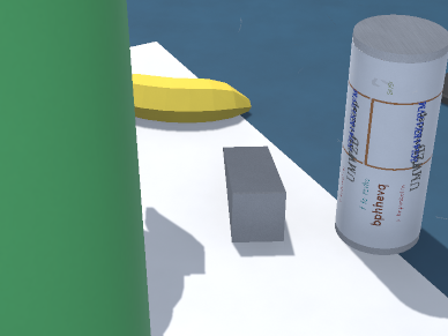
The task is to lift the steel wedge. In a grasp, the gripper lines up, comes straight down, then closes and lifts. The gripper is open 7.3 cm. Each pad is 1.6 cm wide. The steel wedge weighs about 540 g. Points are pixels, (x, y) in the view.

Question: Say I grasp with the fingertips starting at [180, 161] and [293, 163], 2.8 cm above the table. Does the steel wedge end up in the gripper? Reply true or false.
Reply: false
